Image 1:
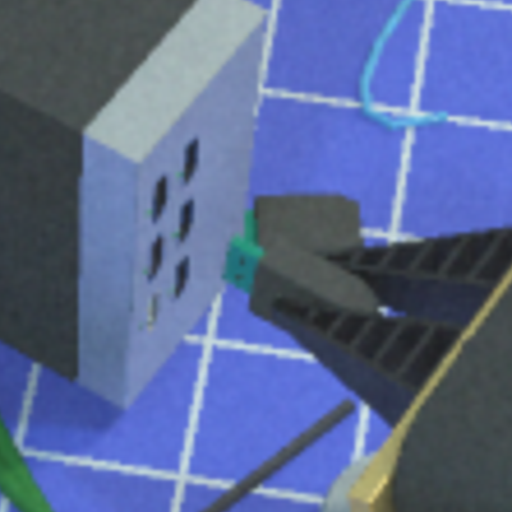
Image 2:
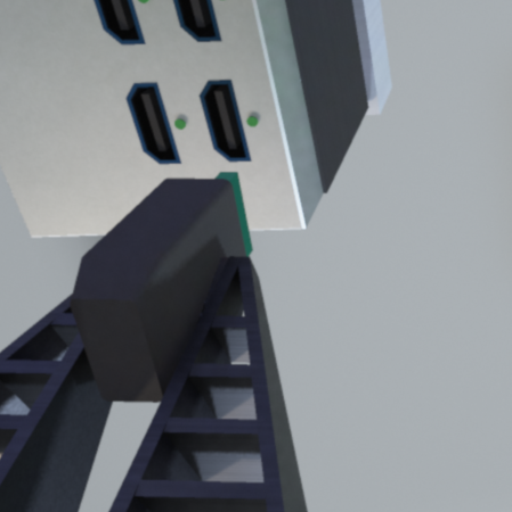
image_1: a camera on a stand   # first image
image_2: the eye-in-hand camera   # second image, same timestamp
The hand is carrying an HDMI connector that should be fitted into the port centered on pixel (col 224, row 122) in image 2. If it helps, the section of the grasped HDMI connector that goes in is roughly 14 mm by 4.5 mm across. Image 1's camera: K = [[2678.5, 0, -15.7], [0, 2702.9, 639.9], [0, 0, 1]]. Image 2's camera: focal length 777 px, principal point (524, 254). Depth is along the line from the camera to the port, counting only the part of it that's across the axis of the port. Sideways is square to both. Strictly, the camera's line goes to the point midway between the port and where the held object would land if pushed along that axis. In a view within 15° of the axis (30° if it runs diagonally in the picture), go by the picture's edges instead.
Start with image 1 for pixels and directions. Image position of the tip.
(230, 254)

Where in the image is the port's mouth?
(160, 197)

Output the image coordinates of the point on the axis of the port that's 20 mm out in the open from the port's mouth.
(230, 235)

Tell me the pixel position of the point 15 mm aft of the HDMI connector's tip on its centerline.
(284, 284)

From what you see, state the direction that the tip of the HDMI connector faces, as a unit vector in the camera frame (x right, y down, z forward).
[-0.83, -0.51, 0.25]

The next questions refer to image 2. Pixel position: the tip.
(232, 211)

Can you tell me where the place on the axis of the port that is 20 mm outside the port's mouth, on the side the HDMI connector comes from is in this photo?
(182, 169)

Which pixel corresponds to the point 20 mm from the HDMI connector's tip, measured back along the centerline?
(180, 275)

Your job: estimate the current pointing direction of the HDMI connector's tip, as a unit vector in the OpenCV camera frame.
[0.03, -0.49, 0.87]

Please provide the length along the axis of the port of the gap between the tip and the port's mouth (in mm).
25.0

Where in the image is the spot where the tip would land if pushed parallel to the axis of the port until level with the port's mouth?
(275, 147)

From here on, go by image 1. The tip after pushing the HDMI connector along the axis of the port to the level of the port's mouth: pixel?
(141, 206)

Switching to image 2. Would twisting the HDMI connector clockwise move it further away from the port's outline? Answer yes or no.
Yes

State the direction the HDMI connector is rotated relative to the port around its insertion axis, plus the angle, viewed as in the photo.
clockwise, 2°

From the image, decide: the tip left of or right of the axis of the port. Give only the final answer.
right

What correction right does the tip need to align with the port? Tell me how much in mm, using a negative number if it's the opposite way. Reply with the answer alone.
-9.8

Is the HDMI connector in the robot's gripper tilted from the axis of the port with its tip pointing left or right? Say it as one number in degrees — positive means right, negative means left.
3

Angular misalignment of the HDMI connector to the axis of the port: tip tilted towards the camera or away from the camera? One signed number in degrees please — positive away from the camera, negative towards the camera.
1
